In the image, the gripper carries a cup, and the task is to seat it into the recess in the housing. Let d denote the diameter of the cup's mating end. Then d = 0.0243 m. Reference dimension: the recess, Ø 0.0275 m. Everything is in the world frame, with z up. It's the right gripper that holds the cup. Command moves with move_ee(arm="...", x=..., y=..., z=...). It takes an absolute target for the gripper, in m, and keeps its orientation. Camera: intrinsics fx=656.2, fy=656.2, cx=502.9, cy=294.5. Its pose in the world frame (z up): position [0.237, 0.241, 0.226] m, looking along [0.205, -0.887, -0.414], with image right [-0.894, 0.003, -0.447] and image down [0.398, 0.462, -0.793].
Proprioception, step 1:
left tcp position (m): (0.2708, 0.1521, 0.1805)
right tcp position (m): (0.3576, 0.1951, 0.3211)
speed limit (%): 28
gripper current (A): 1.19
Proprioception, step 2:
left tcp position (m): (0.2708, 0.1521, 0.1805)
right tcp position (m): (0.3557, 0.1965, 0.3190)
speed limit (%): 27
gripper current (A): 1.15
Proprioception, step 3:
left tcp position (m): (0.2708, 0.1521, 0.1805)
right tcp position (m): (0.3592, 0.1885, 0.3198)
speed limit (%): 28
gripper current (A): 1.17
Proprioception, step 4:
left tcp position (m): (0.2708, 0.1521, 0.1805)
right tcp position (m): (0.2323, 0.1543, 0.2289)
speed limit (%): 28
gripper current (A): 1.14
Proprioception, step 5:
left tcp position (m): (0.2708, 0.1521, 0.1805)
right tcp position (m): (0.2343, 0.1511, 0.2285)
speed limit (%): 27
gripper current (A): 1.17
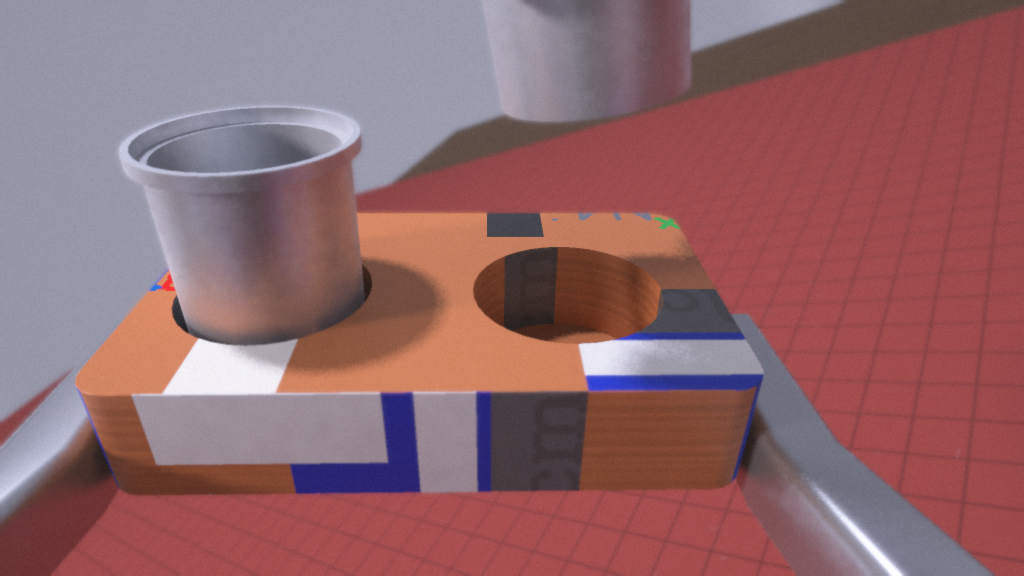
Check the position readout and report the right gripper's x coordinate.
0.2343
